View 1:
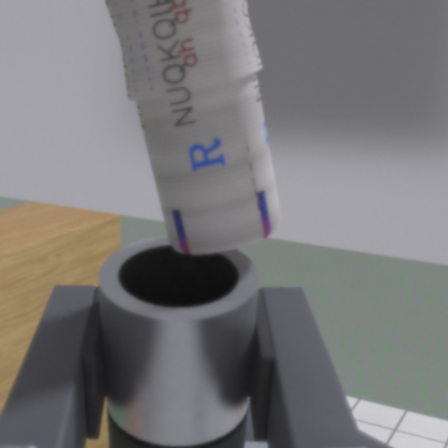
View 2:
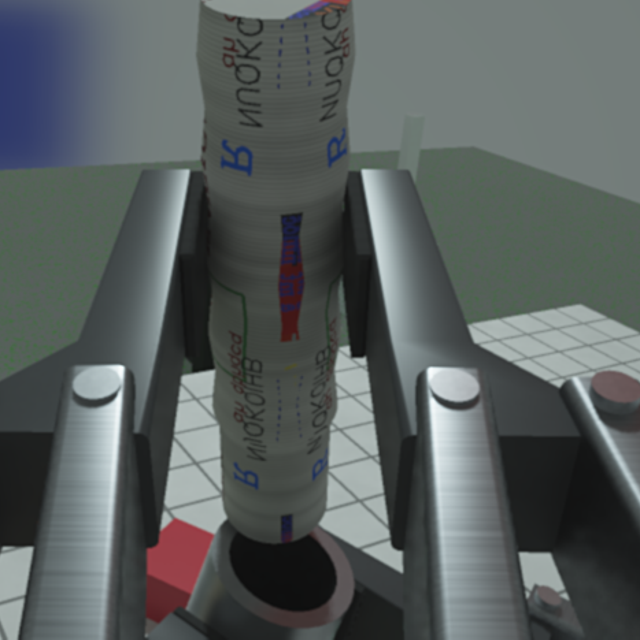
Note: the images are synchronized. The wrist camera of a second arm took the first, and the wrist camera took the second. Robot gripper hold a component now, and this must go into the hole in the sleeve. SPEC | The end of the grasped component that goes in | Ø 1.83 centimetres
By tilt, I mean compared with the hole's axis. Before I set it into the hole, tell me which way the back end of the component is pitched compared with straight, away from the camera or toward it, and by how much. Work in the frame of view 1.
Away from the camera by 12°

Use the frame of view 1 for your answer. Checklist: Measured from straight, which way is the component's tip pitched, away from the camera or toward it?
The tip is pitched 12° toward the camera.

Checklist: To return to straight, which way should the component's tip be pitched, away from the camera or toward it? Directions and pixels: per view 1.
The tip should be pitched 12° away from the camera.

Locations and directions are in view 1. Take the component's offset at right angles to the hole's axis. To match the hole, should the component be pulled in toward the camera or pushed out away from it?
Pulled in

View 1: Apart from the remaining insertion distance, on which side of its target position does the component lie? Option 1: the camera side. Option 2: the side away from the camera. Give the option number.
2

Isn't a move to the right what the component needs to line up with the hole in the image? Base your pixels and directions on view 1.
No

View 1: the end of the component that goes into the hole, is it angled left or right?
right

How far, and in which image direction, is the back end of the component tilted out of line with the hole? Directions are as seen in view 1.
14° to the left

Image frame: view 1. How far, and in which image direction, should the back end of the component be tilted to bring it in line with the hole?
14° to the right
